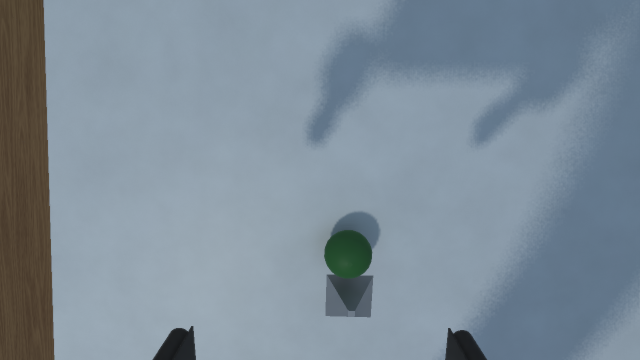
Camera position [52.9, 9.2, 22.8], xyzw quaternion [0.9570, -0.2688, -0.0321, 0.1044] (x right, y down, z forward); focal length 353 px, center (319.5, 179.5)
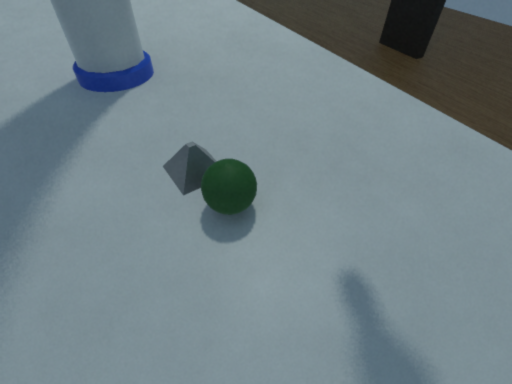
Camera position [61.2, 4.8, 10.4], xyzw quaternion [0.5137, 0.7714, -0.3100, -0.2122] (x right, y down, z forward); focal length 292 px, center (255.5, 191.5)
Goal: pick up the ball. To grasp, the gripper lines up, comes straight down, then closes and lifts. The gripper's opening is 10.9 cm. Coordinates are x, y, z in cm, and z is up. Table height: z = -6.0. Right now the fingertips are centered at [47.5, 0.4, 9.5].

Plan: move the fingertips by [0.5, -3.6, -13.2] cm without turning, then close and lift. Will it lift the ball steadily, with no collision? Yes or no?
Yes
